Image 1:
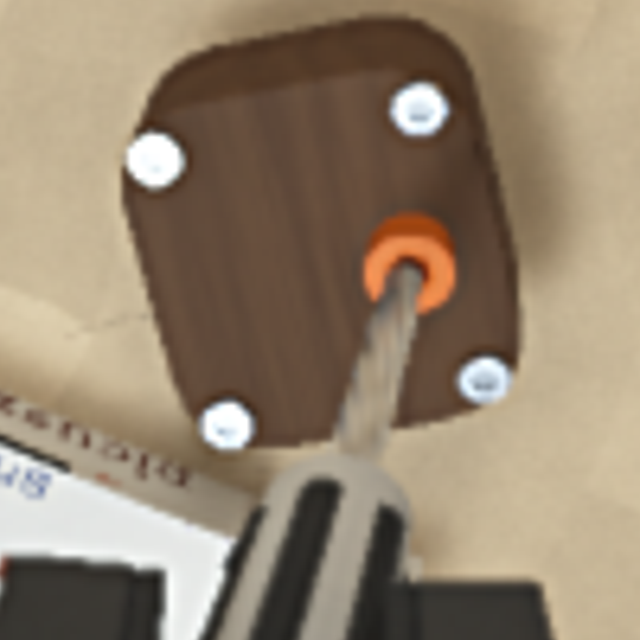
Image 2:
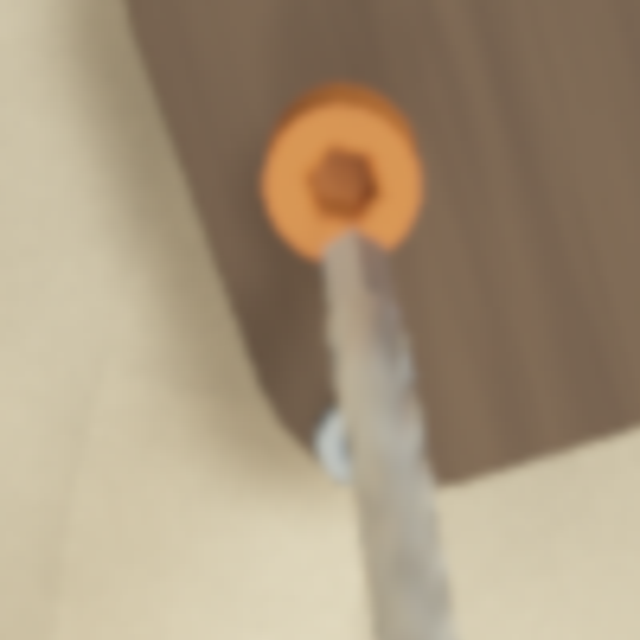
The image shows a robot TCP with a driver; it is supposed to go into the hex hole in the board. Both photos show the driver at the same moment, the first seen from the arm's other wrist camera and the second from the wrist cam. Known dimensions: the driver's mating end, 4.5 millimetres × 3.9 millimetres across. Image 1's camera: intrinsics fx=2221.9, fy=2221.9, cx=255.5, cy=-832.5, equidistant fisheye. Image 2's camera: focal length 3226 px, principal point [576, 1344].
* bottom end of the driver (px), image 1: [403, 281]
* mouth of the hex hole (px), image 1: [409, 274]
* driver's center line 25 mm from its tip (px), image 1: [385, 348]
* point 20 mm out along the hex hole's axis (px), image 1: [406, 350]
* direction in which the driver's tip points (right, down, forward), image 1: [0.14, 0.22, 0.97]
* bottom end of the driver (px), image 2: [354, 260]
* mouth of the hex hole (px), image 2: [342, 186]
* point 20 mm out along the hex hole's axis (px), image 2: [341, 270]
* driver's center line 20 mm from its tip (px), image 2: [377, 400]
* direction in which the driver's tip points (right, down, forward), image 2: [-0.12, -0.66, 0.74]
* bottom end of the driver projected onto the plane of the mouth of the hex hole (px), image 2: [355, 228]
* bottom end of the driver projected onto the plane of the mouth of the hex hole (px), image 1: [405, 253]
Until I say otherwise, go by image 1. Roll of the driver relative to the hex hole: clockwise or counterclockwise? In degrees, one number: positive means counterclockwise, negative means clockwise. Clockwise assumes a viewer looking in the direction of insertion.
-16
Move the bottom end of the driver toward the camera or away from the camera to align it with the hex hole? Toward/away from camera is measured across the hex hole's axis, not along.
away
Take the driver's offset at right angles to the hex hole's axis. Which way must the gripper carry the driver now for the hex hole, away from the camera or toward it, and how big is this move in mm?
Away from the camera, 2.7 mm.
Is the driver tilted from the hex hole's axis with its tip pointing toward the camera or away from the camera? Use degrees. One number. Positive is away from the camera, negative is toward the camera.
8
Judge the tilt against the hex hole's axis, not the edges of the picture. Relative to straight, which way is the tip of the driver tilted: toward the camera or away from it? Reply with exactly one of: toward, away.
away
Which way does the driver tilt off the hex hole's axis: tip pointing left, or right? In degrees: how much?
3° right
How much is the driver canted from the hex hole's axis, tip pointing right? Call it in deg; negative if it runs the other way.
3
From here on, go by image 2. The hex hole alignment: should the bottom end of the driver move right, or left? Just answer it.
left
